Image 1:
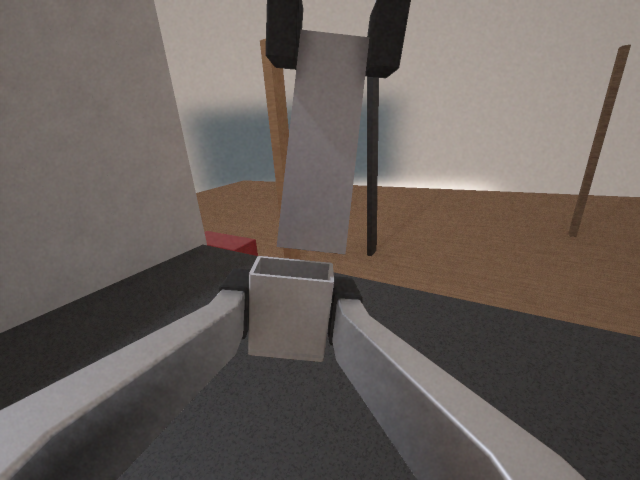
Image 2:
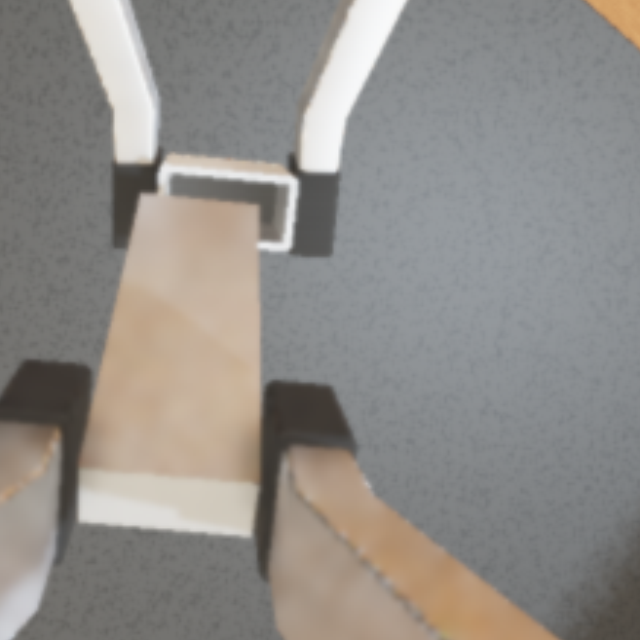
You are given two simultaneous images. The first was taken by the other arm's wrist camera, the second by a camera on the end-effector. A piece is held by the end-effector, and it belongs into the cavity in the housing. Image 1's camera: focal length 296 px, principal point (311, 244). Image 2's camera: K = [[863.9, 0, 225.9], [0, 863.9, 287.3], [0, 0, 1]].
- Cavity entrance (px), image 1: (293, 268)
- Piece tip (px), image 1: (310, 250)
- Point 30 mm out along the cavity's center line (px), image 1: (299, 182)
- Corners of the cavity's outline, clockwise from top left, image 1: (260, 257), (329, 264), (330, 280), (253, 273)
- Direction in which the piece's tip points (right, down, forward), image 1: [-0.11, 0.99, 0.00]
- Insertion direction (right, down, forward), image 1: [-0.09, 0.93, 0.37]
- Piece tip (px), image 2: (198, 221)
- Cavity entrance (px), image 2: (225, 208)
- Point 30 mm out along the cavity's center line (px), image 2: (230, 231)
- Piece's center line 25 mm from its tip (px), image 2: (190, 292)
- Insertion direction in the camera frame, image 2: [-0.02, -0.22, 0.97]
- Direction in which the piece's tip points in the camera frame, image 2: [0.03, -0.56, 0.83]
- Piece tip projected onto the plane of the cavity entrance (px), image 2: (198, 216)
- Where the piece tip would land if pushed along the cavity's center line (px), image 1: (309, 267)
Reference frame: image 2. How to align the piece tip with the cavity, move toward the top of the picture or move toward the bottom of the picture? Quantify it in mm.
1.7 mm up
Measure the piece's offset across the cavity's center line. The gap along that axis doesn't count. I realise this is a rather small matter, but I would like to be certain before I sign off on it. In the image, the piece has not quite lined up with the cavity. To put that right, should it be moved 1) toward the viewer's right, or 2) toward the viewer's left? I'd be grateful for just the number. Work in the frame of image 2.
1
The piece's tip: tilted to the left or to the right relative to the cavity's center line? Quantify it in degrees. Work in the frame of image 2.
3 degrees right
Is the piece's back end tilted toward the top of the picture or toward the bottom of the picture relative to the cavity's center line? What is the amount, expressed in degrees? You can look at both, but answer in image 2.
21 degrees down
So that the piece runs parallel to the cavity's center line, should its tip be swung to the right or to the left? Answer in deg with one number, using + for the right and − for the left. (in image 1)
1
